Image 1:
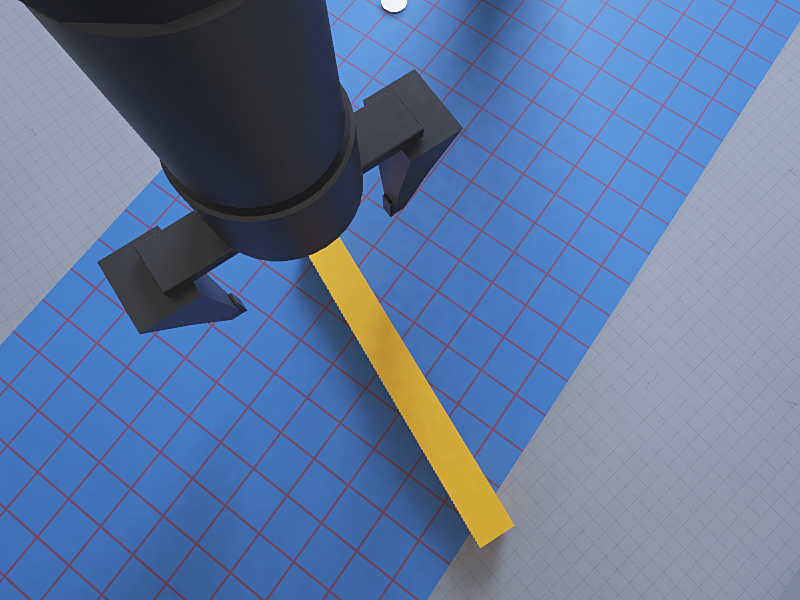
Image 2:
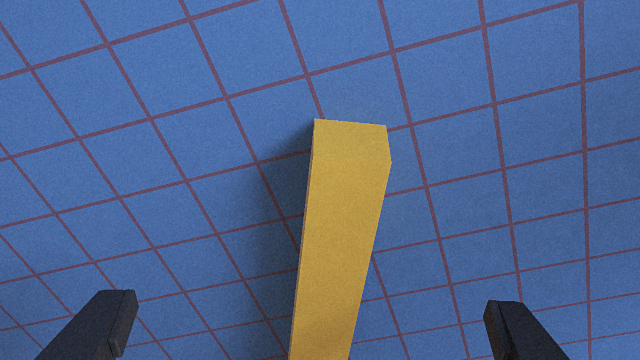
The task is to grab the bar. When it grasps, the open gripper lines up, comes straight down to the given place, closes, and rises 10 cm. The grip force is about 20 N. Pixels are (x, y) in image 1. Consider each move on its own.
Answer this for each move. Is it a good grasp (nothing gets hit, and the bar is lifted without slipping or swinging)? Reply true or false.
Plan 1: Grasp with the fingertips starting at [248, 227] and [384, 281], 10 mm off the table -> false
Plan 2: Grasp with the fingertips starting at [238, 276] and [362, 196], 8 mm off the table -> false
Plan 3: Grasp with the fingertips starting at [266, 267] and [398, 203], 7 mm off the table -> true
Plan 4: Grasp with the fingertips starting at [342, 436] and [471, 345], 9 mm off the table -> true
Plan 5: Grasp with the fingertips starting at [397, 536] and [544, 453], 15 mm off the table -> true
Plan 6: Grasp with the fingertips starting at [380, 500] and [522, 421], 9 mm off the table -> true
